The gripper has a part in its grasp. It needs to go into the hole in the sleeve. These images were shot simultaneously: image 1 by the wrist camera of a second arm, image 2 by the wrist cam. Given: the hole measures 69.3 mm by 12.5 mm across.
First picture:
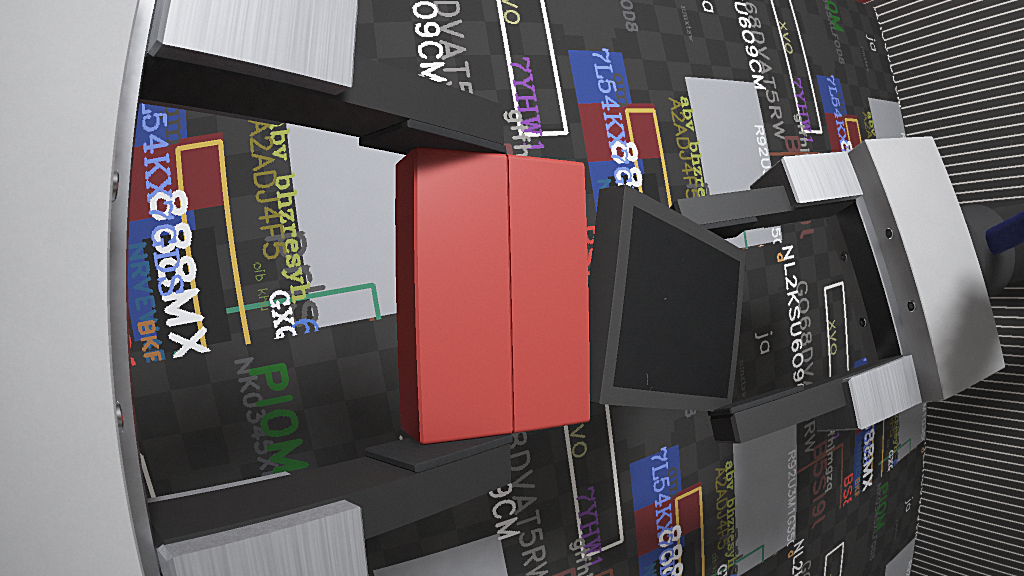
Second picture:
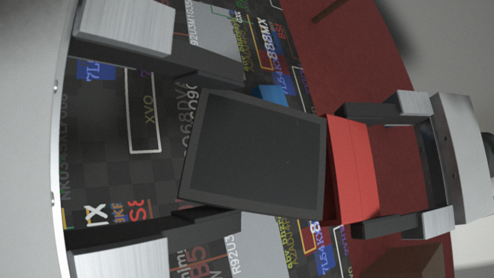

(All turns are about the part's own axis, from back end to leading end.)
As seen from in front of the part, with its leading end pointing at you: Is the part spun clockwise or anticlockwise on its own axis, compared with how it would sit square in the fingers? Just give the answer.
Clockwise

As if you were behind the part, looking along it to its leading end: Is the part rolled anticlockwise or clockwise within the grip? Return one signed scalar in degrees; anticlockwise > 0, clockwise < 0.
17

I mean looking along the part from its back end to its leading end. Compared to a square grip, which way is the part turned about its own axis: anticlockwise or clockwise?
Anticlockwise

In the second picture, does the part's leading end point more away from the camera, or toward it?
Away
